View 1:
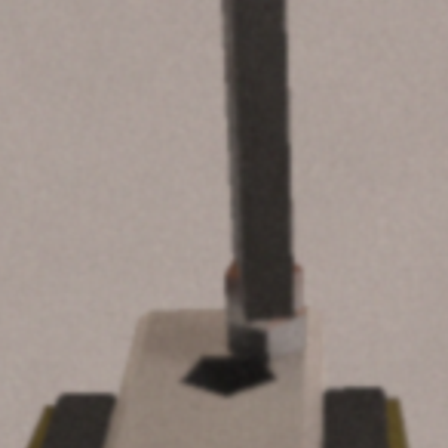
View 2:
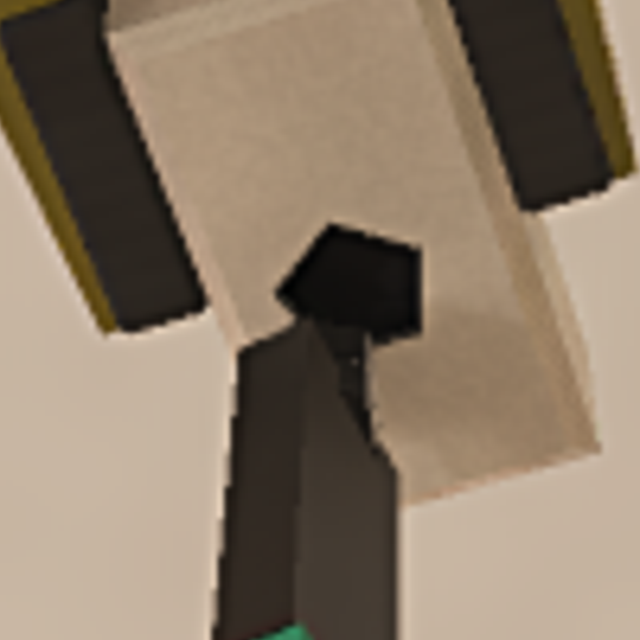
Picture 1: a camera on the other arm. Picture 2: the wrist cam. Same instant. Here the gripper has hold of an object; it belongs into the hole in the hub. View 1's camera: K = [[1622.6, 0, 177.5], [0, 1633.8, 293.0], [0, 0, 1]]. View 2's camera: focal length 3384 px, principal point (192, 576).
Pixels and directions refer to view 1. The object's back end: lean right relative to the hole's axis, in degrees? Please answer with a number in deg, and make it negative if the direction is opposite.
1
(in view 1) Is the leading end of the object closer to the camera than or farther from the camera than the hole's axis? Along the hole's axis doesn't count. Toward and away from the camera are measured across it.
farther
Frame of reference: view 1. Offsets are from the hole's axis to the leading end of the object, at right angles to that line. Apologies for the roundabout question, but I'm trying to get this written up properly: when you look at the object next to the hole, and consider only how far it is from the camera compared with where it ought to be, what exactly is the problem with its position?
It's too far from the camera
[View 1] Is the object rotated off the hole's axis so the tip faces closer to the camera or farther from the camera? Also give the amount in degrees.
1° farther
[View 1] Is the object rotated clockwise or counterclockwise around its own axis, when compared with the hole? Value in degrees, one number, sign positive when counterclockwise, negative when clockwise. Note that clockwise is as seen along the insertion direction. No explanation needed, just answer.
9
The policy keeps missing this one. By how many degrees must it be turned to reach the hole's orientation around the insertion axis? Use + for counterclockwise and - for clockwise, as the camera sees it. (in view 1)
-9°
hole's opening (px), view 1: (229, 373)
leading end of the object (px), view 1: (265, 345)
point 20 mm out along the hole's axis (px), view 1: (217, 188)
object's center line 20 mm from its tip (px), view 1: (258, 163)
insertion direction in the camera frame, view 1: [0.07, 0.91, 0.41]
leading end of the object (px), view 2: (322, 368)
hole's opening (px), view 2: (354, 292)
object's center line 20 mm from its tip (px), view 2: (314, 527)
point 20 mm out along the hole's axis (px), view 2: (356, 448)
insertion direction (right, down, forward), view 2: [0.04, -0.53, 0.84]
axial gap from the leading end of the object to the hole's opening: 0.0011 m
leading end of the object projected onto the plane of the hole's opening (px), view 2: (322, 359)
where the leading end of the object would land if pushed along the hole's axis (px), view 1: (265, 355)
